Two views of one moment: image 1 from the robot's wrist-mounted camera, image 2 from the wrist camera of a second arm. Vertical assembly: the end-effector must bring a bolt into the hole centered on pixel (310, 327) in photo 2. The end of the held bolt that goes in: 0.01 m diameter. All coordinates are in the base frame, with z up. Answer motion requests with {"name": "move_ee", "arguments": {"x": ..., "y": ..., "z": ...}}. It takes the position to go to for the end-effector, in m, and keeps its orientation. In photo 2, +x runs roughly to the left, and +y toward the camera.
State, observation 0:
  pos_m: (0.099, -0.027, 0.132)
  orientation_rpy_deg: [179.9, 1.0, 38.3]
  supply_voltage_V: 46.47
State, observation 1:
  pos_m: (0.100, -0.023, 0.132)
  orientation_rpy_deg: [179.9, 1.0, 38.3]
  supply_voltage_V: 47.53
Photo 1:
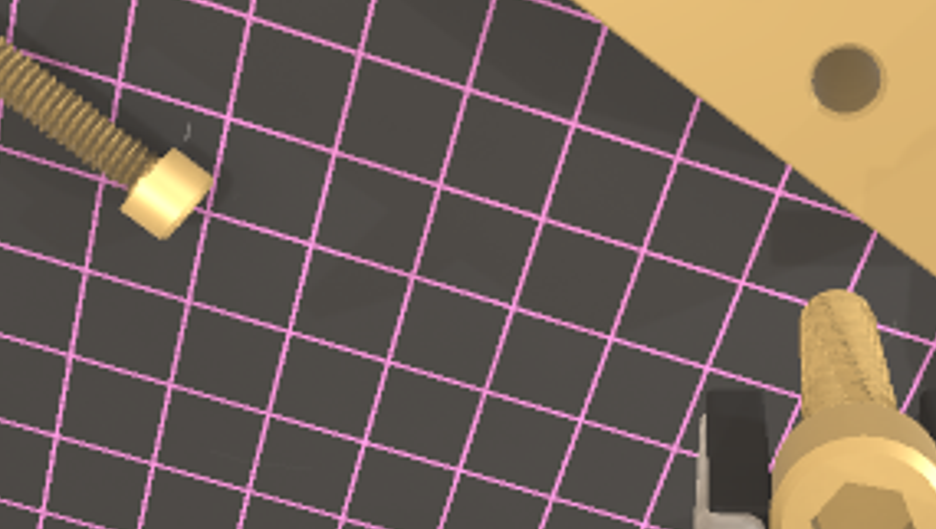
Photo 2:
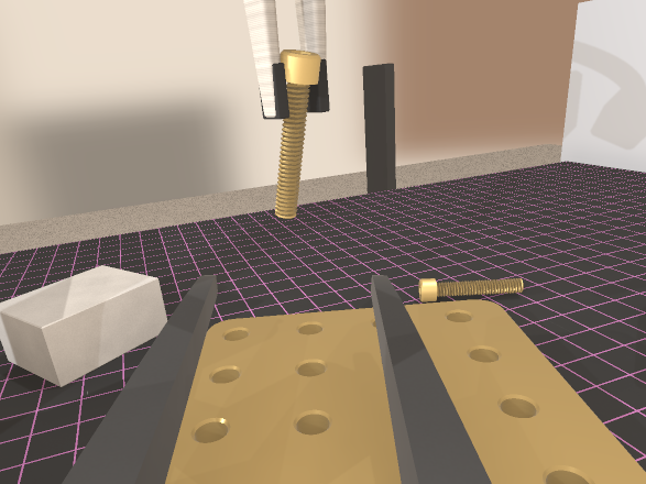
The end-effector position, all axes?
(0.100, -0.023, 0.132)
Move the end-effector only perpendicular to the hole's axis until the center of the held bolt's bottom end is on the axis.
{"name": "move_ee", "arguments": {"x": 0.093, "y": -0.007, "z": 0.132}}
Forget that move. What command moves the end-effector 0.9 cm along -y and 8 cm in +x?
{"name": "move_ee", "arguments": {"x": 0.180, "y": -0.032, "z": 0.132}}
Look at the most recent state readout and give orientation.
[179.9, 1.0, 38.3]
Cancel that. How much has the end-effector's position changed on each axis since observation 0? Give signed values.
(0.001, 0.004, 0.000)
